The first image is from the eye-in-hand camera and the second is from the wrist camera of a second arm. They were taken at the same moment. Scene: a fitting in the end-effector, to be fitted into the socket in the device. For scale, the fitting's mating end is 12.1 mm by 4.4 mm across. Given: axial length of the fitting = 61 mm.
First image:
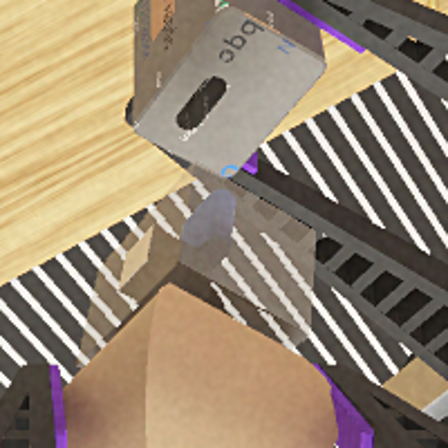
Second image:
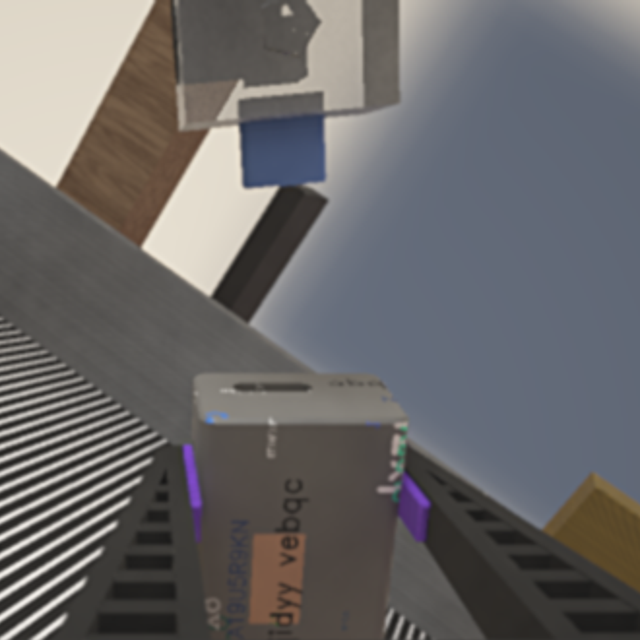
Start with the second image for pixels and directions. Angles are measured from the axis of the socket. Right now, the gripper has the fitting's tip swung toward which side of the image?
Right
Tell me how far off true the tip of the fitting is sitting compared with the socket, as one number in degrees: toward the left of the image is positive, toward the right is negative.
-6°
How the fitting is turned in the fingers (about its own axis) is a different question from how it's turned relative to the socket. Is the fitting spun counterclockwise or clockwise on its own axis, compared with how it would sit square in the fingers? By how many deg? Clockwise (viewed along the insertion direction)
clockwise, 28 degrees
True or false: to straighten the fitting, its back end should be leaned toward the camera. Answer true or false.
true
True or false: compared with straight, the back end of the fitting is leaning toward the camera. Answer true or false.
false
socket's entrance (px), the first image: (201, 103)
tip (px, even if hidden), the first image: (208, 213)
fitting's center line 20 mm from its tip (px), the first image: (195, 299)
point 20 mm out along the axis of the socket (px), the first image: (205, 173)
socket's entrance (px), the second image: (272, 387)
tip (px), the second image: (284, 185)
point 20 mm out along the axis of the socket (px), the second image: (279, 257)
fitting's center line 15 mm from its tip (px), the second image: (279, 73)
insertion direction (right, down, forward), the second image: [0.00, 0.92, 0.40]
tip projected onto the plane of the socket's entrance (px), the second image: (273, 387)
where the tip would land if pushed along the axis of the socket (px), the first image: (201, 103)
